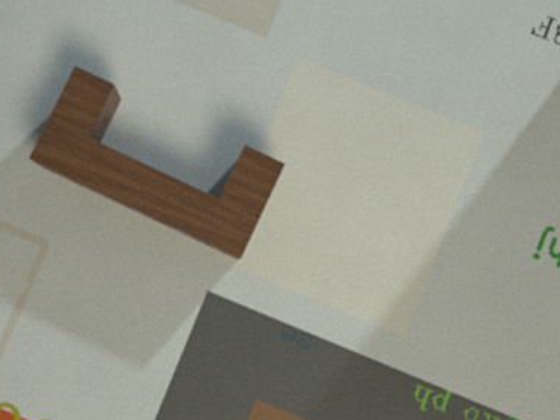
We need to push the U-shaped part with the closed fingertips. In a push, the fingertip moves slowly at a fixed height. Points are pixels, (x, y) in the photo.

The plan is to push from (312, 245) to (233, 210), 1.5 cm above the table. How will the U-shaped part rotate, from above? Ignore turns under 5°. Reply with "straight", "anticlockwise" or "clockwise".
straight
